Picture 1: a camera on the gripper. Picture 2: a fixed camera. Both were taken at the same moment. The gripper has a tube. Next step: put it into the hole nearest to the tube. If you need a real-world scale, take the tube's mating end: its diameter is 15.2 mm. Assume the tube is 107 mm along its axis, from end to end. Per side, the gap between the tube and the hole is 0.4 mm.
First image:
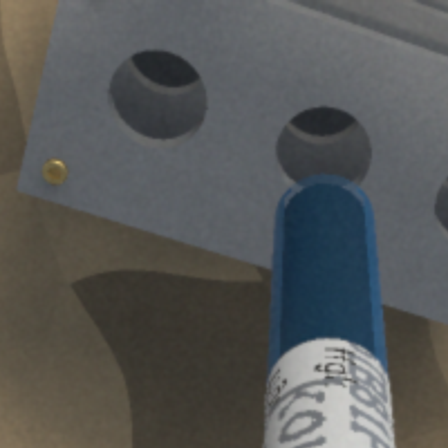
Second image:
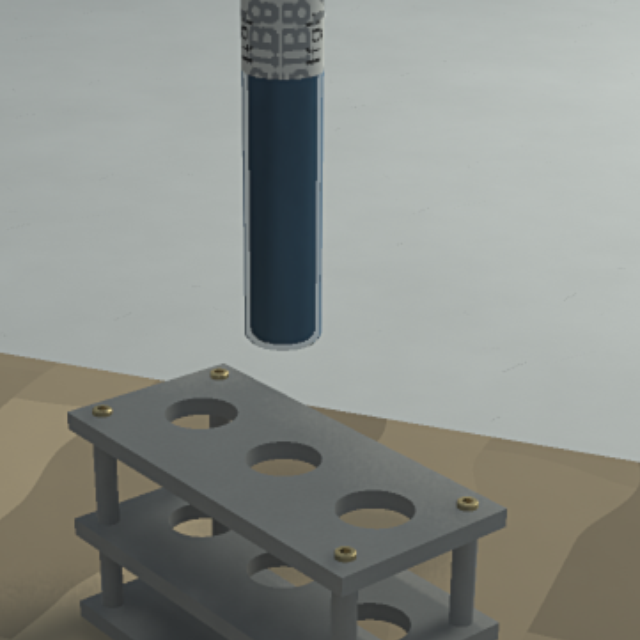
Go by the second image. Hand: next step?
It's lined up and straight, so guide it straight in.
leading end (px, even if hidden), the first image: (324, 220)
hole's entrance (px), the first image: (323, 154)
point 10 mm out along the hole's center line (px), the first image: (324, 177)
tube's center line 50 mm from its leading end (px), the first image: (327, 382)
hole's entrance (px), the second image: (283, 458)
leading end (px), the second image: (283, 337)
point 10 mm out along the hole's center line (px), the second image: (283, 414)
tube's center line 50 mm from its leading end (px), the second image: (282, 85)
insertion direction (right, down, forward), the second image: [-0.01, 0.88, 0.48]
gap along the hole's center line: 26.8 mm
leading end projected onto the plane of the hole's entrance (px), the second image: (283, 458)
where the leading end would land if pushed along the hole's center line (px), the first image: (322, 154)
